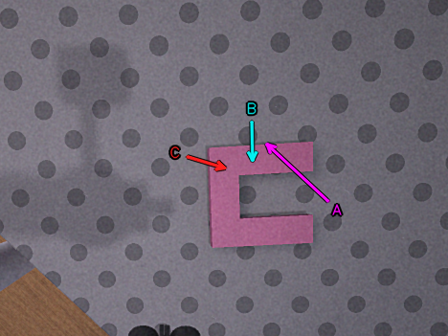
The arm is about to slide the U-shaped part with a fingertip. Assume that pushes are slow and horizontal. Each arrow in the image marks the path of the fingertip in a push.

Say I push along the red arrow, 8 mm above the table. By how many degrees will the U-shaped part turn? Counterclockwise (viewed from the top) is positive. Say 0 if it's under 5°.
-13
